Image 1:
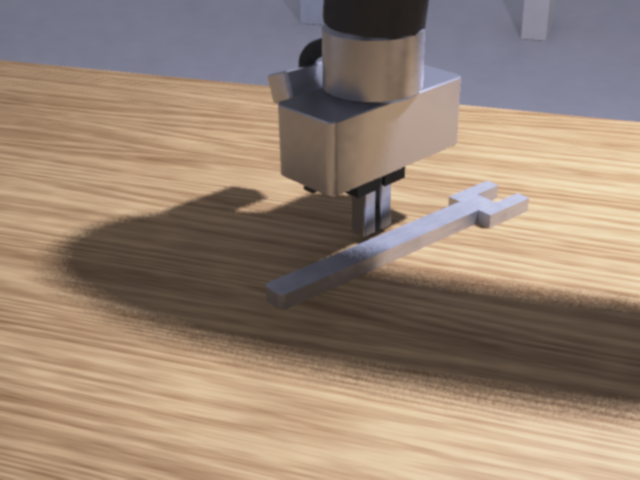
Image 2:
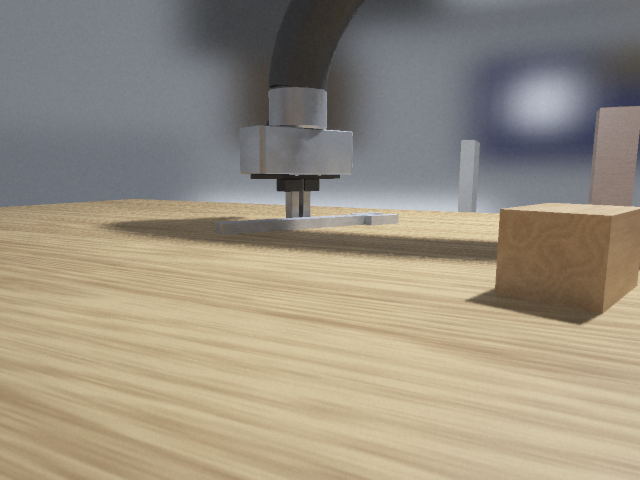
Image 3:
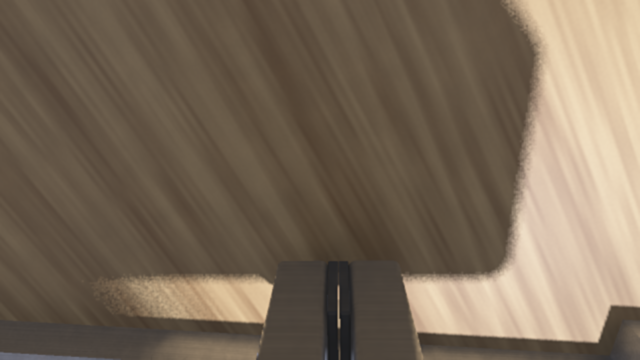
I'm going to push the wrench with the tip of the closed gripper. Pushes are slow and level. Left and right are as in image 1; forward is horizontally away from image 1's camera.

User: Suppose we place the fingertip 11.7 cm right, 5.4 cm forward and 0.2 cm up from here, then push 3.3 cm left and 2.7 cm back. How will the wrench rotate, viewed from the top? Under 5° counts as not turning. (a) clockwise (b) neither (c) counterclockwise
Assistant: b
